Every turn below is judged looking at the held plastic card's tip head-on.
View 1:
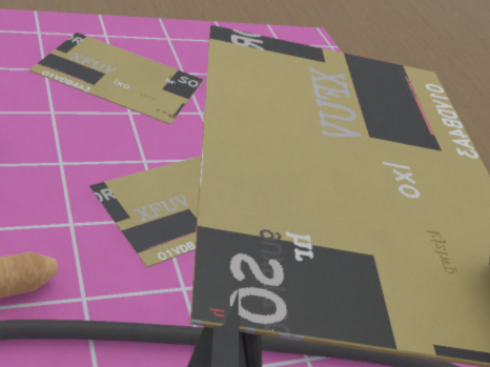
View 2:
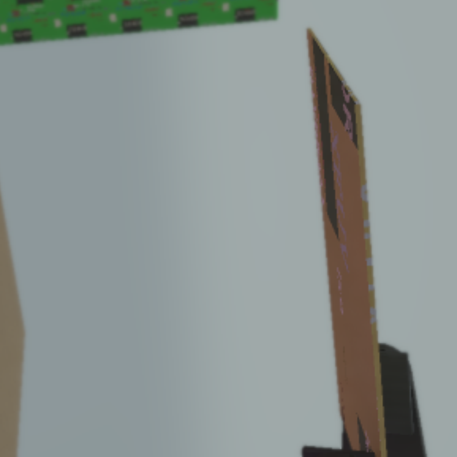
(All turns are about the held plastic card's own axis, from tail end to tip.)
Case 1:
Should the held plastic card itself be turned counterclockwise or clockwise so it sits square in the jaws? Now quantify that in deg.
19 degrees clockwise
